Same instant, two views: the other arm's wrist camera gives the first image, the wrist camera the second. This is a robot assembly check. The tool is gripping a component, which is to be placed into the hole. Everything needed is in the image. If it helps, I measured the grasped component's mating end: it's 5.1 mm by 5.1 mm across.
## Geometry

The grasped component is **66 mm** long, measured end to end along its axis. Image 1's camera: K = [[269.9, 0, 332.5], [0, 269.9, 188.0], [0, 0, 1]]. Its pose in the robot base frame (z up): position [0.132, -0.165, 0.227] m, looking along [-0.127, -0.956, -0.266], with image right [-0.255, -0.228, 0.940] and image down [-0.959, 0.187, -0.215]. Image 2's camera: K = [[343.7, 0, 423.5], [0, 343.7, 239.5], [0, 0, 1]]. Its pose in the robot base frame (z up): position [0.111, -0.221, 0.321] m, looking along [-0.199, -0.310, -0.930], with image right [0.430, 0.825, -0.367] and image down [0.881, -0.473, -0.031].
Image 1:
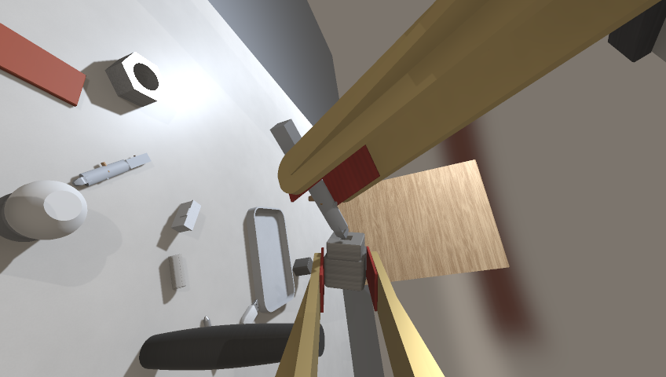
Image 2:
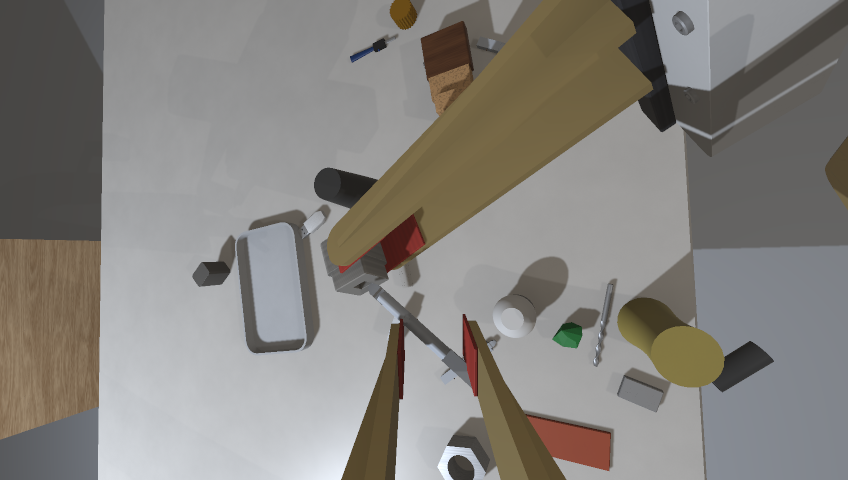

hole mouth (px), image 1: [346, 237]
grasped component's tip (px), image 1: [345, 237]
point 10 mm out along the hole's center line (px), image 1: [346, 219]
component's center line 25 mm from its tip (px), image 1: [324, 200]
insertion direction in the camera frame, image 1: [0.02, 0.98, 0.20]
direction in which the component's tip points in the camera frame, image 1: [0.42, 0.78, 0.46]
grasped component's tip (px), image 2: [369, 285]
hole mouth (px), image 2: [363, 285]
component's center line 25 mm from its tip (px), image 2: [412, 324]
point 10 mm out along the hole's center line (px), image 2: [369, 306]
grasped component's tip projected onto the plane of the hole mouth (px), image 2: [368, 282]
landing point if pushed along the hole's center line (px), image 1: [345, 239]
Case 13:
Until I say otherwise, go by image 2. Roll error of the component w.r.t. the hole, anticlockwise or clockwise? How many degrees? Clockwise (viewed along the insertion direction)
Hard to tell from this view: probably between 39.0° clockwise and 8.0° clockwise. A closer look or another angle would help.
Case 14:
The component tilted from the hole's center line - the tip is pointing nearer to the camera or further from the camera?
nearer
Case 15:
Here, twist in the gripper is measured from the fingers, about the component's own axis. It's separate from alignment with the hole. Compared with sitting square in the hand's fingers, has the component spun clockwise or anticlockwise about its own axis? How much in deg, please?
Hard to tell from this view: probably between 21.0° clockwise and 11.0° anticlockwise. I'd look again from closer, or from another side.
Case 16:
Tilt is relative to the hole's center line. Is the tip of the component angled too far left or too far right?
Too far left
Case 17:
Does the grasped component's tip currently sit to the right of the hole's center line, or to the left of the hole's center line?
right
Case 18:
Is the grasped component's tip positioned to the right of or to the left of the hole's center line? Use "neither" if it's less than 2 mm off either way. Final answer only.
right
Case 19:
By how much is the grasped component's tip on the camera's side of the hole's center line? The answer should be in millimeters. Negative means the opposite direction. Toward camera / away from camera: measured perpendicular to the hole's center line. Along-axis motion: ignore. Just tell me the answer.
1.7
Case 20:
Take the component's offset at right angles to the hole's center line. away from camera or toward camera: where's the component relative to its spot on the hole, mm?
toward camera, 1.7 mm
